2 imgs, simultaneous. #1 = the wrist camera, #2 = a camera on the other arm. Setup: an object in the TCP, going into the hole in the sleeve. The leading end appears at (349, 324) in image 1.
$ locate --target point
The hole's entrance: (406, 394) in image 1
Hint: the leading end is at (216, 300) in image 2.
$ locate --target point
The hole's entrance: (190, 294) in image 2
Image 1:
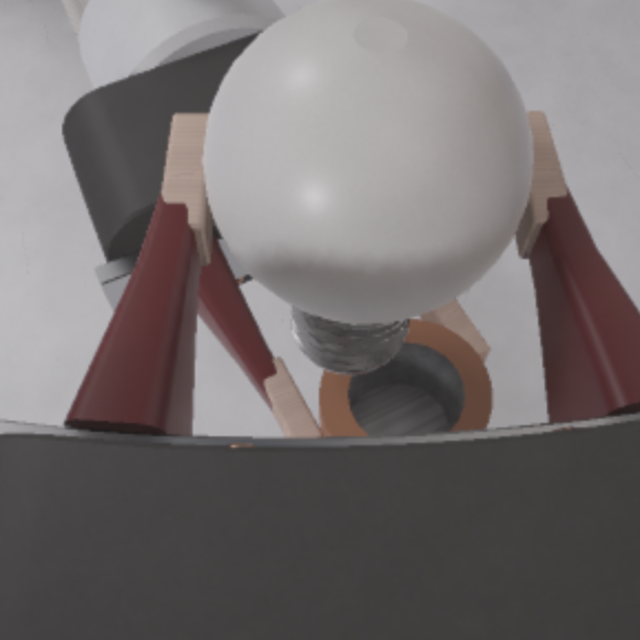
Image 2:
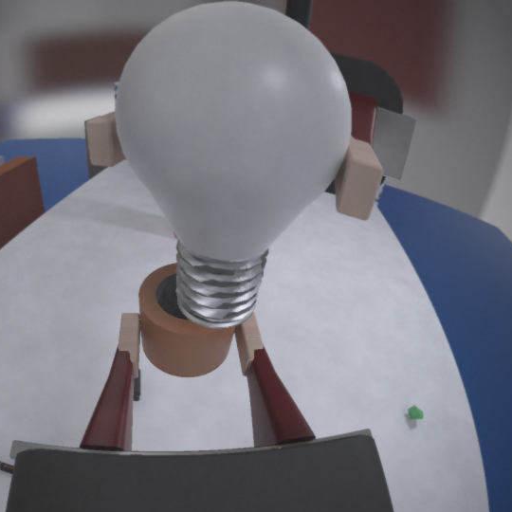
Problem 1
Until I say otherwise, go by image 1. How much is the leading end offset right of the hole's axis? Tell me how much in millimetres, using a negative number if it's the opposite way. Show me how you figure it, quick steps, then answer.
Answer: Leading end at (349, 324), hole at (406, 394)
Gap along the axis ≈ 13.1 mm
Pushed straight in, it lands at (347, 349)
Its miss has a component of 65.1 px left
Scale that way ≈ 4.35 px/mm
Offset = 65.1 / 4.35 = 15.0 mm
So: -15.0

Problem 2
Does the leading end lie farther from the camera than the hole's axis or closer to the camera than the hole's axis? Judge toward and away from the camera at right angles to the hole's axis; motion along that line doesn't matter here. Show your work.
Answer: Image 1: leading end at (349, 324), hole at (406, 394)
Image 2: leading end at (216, 300), hole at (190, 294)
Let g be the gap along the axis, d the offset away from image 1's camera, and s the offset to the right in image 1
s ≈ -15.0 mm
In image 1 it looks 12.0 mm out along the axis: 0.38 g + 0.92 d + 0.11 s = 12.0
In image 2 it looks -1.3 mm out along the axis: 0.72 g - 0.6 d + 0.34 s = -1.3
Solving: g = 13.1 mm, d = 9.4 mm
So: Farther

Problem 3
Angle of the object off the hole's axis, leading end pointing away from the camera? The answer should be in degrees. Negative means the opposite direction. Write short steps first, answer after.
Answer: Leading end at (349, 324)
50 mm back along its center line: (365, 186)
If it were straight, that would be at (356, 187)
The difference has a component of 1.7 px farther from the camera
At about 4.81 px/mm, that's 1.7 / 4.81 = 0.4 mm
Its back end leans asin(0.4 / 50) = 0° that way
So: 0

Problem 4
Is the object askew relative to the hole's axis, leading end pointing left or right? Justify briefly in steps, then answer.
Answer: Leading end at (349, 324)
50 mm back along its center line: (365, 186)
If it were straight, that would be at (356, 187)
The difference has a component of 8.4 px right
At about 6.05 px/mm, that's 8.4 / 6.05 = 1.4 mm
Its back end leans asin(1.4 / 50) = 2° that way, so its leading end points left
So: Left
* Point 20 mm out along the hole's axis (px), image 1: (415, 358)
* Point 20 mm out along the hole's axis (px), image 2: (193, 252)
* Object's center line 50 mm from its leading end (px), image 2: (231, 144)
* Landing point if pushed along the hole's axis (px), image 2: (211, 326)

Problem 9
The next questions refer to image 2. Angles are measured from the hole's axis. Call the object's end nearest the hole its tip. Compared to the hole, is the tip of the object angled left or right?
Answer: Right.

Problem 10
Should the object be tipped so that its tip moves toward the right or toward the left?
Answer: Its tip should move toward the left.
